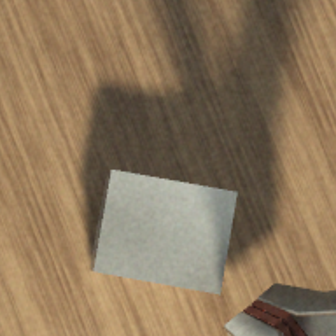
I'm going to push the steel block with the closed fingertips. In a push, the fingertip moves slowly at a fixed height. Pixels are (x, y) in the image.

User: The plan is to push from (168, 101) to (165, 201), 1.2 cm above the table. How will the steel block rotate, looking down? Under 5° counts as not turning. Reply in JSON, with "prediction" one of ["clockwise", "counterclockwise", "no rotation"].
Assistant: {"prediction": "no rotation"}
